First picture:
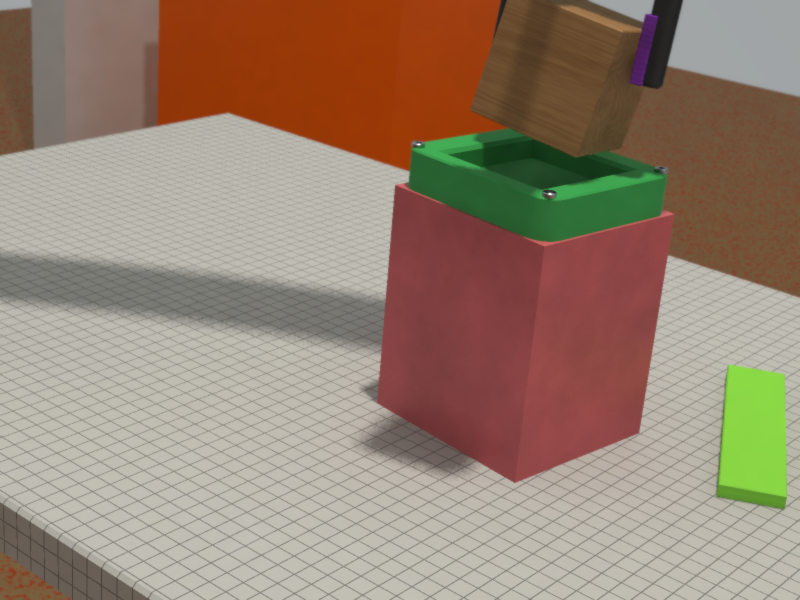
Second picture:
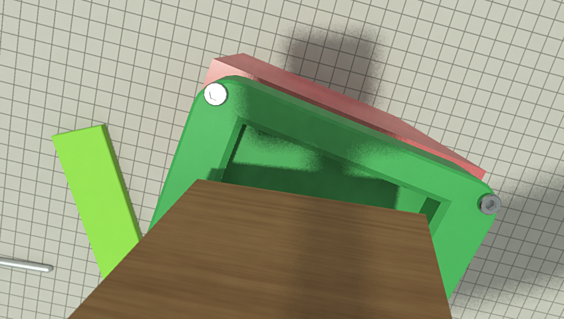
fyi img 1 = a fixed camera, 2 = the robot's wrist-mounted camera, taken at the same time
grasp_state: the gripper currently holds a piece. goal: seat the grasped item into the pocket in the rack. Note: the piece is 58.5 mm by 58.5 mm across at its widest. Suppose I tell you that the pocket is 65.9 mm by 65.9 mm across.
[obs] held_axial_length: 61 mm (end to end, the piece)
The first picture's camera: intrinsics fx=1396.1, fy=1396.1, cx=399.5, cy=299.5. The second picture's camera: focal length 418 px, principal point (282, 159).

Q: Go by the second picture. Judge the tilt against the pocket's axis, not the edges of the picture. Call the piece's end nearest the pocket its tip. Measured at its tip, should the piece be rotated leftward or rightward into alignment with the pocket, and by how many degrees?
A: Leftward, 12°
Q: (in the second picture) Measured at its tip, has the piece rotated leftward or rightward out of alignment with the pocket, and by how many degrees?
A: Rightward, 12°
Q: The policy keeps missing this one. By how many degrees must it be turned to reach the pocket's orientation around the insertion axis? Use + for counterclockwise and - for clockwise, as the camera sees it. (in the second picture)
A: -17°
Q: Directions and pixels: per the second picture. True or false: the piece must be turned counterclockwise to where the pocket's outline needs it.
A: False
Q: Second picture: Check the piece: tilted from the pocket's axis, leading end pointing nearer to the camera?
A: yes
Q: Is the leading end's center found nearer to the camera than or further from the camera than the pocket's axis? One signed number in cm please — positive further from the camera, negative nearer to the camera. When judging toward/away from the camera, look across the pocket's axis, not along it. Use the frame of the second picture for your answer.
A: 0.03
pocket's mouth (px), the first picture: (537, 160)
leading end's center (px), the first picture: (546, 130)
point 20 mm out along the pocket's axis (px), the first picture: (542, 120)
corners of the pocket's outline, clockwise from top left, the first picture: (443, 151), (534, 135), (632, 169), (541, 188)
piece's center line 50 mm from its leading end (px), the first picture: (582, 32)
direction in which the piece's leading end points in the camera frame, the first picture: [-0.30, 0.89, 0.34]
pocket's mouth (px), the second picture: (302, 258)
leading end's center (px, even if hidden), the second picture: (296, 287)
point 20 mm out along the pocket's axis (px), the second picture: (306, 294)
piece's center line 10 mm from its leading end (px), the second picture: (290, 311)
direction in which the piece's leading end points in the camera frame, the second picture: [0.19, -0.36, 0.91]
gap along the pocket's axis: 1.55 cm
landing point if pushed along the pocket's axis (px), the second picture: (294, 259)
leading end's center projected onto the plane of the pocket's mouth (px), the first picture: (542, 160)
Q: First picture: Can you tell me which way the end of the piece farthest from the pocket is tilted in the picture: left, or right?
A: Right
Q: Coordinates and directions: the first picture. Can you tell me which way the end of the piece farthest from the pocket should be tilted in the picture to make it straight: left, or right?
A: Left
